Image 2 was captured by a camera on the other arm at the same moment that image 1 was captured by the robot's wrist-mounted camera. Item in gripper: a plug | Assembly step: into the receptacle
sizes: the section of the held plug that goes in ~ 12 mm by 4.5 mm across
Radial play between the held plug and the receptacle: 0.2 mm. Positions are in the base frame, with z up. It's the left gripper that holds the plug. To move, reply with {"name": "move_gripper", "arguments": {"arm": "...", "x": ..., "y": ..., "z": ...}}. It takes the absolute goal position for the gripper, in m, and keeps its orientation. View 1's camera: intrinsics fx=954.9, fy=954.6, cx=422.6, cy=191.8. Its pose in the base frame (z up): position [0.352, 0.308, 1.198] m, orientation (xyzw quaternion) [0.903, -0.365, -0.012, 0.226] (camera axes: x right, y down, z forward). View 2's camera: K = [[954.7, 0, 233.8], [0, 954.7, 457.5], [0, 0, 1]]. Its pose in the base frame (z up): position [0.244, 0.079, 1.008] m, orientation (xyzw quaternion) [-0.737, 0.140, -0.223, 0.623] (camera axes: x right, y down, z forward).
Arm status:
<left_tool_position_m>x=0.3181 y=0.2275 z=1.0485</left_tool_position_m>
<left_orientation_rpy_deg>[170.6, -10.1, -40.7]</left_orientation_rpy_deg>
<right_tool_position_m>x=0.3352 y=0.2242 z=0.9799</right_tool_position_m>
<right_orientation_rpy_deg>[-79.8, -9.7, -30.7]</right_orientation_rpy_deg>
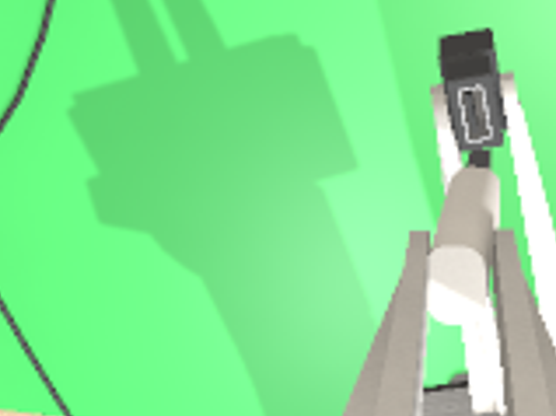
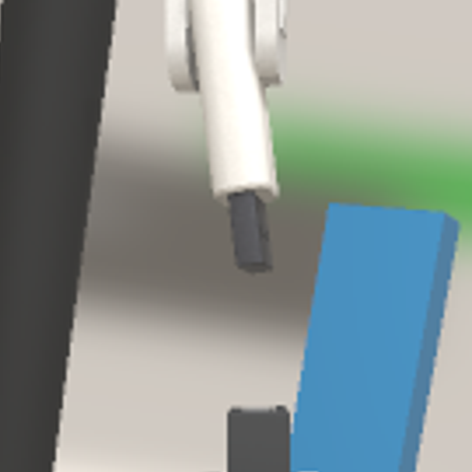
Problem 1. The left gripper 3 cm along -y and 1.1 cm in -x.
{"name": "move_gripper", "arguments": {"arm": "left", "x": 0.3071, "y": 0.1975, "z": 1.0485}}
